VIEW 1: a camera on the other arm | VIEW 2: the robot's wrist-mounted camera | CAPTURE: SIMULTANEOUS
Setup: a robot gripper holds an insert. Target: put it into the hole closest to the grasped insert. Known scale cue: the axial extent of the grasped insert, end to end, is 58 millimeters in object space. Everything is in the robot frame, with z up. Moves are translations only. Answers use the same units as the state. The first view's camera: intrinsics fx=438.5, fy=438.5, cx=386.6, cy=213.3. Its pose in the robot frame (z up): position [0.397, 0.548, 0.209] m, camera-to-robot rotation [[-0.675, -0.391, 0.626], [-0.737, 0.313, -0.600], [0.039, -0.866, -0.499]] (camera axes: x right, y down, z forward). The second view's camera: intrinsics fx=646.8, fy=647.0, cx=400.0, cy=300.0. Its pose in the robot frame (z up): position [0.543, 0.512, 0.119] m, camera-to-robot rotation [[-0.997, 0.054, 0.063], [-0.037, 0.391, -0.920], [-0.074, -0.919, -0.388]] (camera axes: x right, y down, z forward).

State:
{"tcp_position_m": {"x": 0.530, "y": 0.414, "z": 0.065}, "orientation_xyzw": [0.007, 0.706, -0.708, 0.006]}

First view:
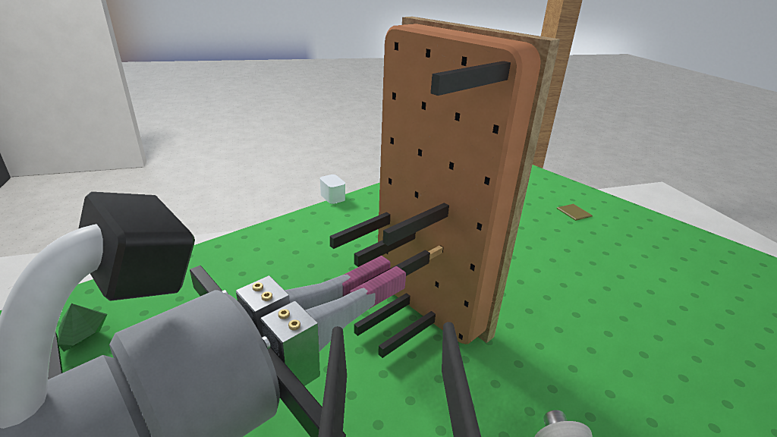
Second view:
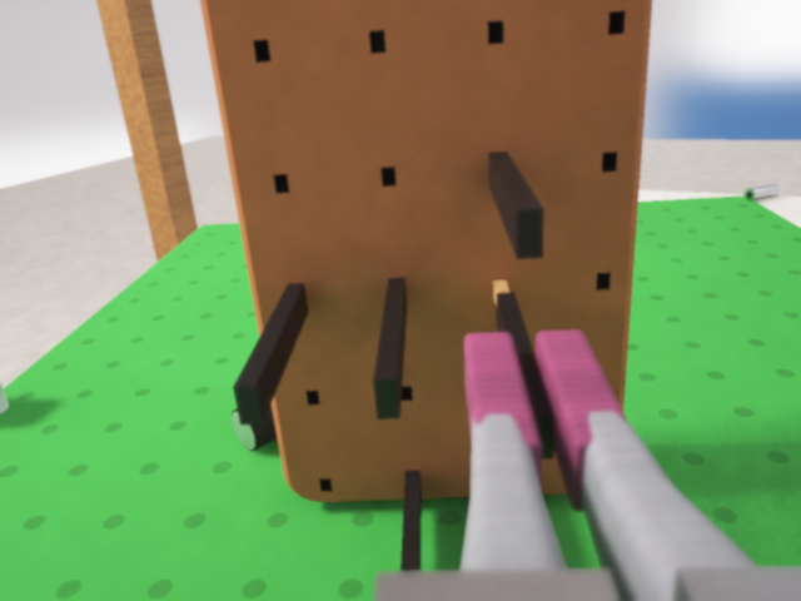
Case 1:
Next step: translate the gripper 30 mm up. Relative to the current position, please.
{"x": 0.000, "y": 0.000, "z": 0.030}
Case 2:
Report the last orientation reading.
[0.007, 0.706, -0.708, 0.006]
